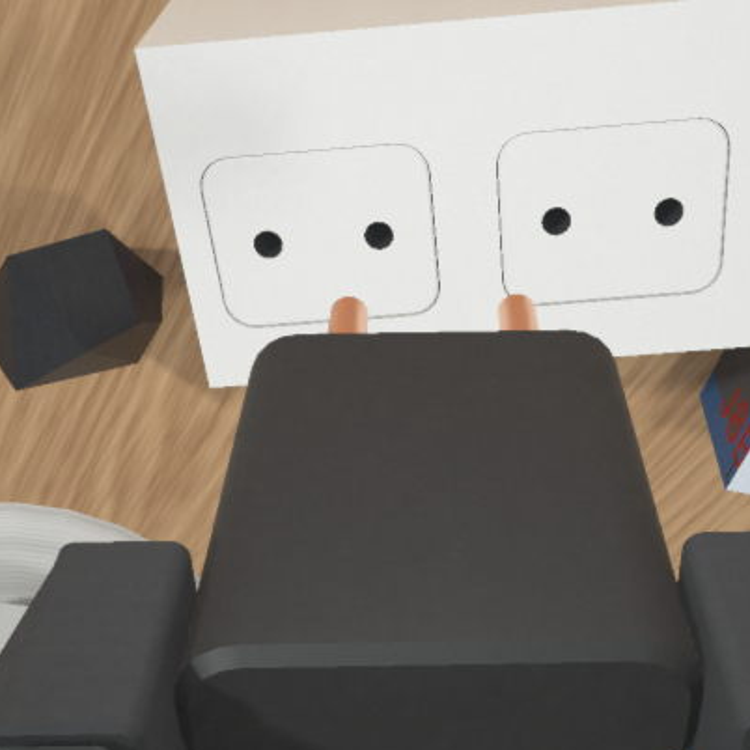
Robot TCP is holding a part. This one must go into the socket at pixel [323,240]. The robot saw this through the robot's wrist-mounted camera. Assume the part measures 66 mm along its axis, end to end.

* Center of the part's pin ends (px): [432, 310]
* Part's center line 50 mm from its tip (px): [437, 586]
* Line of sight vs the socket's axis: 23°
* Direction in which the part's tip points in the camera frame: [-0.01, -0.59, 0.80]
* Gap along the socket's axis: 69.0 mm
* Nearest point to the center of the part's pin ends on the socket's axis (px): [286, 459]
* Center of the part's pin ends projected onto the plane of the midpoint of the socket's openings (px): [429, 121]
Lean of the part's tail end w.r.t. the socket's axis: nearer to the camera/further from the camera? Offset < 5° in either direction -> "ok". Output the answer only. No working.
ok
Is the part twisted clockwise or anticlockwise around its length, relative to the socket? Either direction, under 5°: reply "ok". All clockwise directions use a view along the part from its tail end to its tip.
ok
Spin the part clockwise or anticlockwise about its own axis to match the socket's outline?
Anticlockwise
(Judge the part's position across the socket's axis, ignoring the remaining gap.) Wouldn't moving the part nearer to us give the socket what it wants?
No
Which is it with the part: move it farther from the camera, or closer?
Move it farther from the camera, 22.0 mm.
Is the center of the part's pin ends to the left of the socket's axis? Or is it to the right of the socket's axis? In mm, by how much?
Right, 15.7 mm
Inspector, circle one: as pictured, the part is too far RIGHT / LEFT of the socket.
Right
